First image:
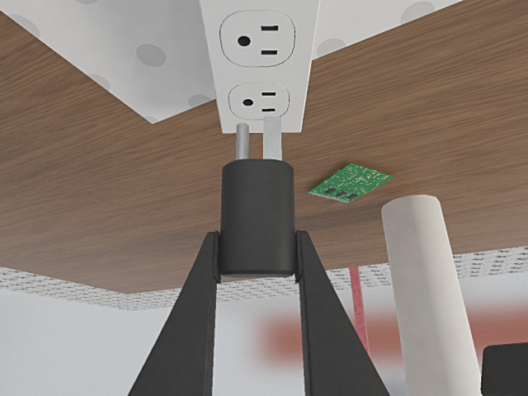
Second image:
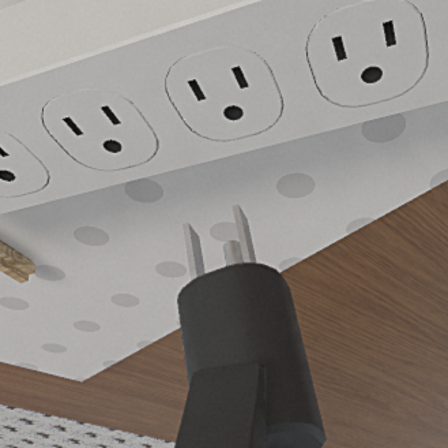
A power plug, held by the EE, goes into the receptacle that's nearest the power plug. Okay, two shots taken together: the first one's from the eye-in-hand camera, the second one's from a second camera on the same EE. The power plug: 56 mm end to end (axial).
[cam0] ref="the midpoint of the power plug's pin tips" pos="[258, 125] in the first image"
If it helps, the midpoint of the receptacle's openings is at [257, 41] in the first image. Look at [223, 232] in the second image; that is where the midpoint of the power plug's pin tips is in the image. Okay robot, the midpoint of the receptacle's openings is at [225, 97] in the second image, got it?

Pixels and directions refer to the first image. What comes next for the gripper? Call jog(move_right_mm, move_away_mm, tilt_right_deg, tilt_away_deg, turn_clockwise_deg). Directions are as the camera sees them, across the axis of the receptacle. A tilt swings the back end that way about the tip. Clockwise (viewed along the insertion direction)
jog(0.0, -0.1, 1, -10, -1)

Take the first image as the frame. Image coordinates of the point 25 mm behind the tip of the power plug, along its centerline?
[258, 187]

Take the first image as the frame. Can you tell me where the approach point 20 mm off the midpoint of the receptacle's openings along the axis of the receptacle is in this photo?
[257, 75]

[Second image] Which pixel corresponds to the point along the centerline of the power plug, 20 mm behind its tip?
[236, 301]

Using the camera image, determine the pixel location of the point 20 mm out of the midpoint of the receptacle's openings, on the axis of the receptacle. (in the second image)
[224, 154]

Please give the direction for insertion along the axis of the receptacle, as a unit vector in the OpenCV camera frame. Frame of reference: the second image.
[-0.01, -0.90, 0.43]

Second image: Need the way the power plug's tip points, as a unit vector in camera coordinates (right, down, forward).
[-0.18, -0.87, 0.46]

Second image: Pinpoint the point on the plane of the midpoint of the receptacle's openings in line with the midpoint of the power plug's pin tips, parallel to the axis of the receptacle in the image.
[226, 97]

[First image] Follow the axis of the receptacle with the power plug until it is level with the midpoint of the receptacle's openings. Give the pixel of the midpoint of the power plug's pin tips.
[257, 41]

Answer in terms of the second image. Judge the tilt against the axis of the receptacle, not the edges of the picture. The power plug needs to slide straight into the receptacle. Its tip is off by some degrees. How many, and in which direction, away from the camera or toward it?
3.4 degrees, away from the camera.

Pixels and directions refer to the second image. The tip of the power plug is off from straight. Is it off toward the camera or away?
away
